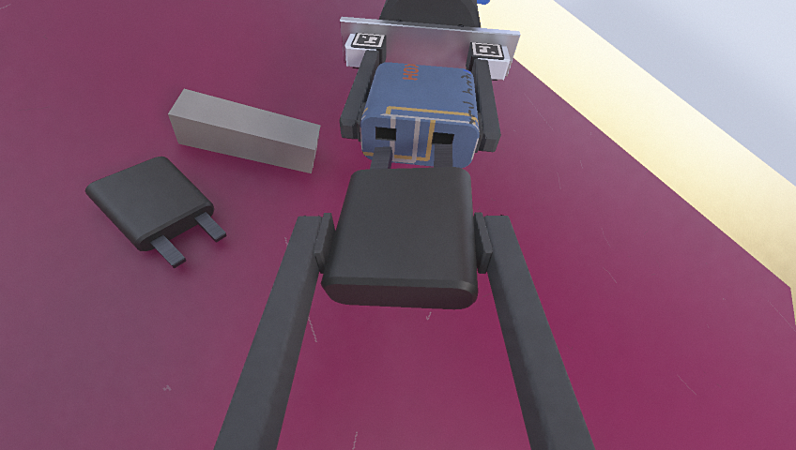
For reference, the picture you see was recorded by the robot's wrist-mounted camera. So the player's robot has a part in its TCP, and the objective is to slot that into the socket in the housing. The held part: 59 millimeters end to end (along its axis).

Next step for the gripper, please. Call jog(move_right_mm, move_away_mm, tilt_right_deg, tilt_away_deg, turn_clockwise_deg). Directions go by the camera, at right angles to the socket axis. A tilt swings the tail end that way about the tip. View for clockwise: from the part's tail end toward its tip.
jog(-0.3, 0.3, 0, 0, 9)

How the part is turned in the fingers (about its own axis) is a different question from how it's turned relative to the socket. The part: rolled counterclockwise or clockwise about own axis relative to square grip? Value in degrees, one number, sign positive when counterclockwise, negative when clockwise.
7

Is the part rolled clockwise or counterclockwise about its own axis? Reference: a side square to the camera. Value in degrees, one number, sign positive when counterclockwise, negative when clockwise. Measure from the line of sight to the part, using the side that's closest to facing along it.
10

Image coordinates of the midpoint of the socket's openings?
(414, 136)

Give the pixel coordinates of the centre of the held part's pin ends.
(413, 149)

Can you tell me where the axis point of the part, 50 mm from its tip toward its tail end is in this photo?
(400, 267)

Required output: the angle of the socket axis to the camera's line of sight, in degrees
36 degrees

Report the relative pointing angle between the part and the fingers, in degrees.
10 degrees

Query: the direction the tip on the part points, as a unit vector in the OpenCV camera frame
[0.10, -0.79, 0.61]

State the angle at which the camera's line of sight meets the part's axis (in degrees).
38 degrees

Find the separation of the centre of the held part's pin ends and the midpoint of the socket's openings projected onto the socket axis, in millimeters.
8.0 mm

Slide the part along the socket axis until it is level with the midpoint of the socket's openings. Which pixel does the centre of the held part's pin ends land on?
(414, 136)

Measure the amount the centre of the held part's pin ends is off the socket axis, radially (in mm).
0.4 mm
